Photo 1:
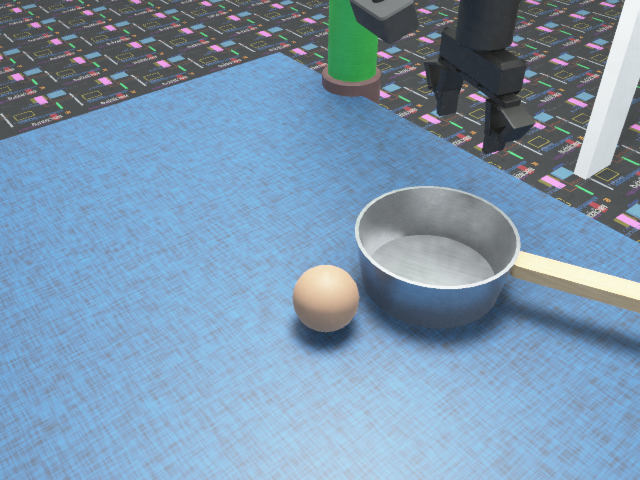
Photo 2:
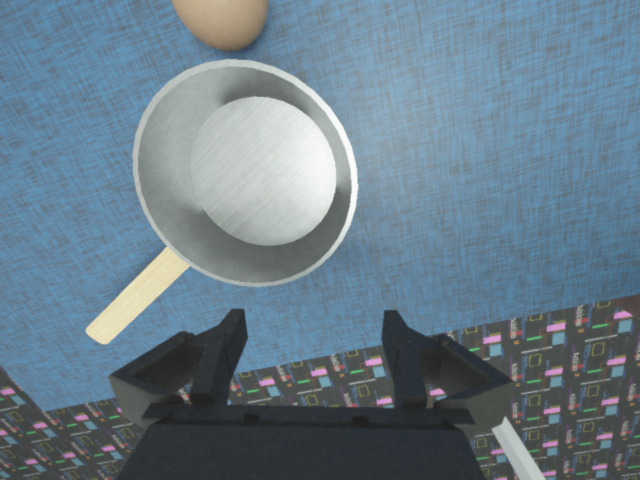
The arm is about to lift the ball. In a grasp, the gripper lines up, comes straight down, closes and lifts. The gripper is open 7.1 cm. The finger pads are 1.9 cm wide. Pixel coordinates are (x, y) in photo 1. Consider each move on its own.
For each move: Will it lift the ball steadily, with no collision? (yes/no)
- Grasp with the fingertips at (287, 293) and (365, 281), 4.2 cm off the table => no
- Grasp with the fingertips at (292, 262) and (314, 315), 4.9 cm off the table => no
